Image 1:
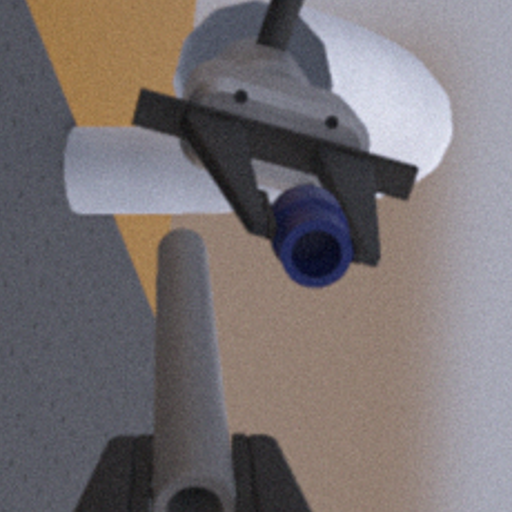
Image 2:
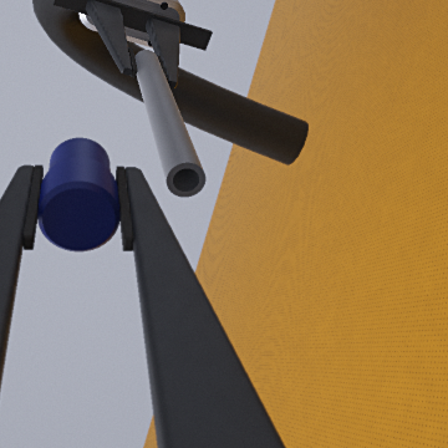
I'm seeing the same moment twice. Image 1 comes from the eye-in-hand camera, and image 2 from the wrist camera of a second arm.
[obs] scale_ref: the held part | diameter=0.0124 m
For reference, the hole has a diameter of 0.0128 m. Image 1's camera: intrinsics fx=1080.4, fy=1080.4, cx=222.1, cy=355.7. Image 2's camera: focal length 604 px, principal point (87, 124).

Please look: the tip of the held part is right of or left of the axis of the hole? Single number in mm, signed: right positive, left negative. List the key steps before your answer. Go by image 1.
Leading end at (182, 252), hole at (316, 254)
Gap along the axis ≈ 4.7 mm
Pushed straight in, it lands at (181, 246)
Its miss has a component of 130.8 px left
Scale that way ≈ 3.97 px/mm
Offset = 130.8 / 3.97 = 32.9 mm
Answer: -32.9

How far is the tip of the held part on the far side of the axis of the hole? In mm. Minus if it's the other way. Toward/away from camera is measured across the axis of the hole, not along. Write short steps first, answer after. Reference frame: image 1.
Image 1: leading end at (182, 252), hole at (316, 254)
Image 2: leading end at (186, 180), hole at (79, 165)
Let g be the gap along the axis, d the offset away from image 1's camera, and s the offset to the right in image 1
s ≈ -32.9 mm
In image 1 it looks -12.4 mm out along the axis: 0.33 g + 0.93 d + 0.17 s = -12.4
In image 2 it looks -4.2 mm out along the axis: 0.46 g - 0.79 d + 0.41 s = -4.2
Solving: g = 4.7 mm, d = -9.0 mm
Answer: -9.0

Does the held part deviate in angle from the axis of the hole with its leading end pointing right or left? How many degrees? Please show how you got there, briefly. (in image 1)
Leading end at (182, 252)
50 mm back along its center line: (185, 327)
If it were straight, that would be at (182, 327)
The difference has a component of 3.0 px right
At about 4.88 px/mm, that's 3.0 / 4.88 = 0.6 mm
Its back end leans asin(0.6 / 50) = 1° that way, so its leading end points left
Answer: 1° left
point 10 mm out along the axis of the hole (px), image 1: (321, 267)
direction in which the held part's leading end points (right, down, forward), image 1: [-0.05, -0.39, 0.92]
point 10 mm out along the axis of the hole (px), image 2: (80, 150)
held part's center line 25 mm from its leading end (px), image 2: (174, 145)
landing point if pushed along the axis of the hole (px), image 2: (188, 187)

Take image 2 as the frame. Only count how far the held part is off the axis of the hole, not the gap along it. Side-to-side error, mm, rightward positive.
31.4 mm

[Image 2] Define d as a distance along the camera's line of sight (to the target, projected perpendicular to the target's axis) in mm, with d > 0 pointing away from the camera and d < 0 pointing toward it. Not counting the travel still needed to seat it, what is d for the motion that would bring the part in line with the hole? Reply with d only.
-13.3
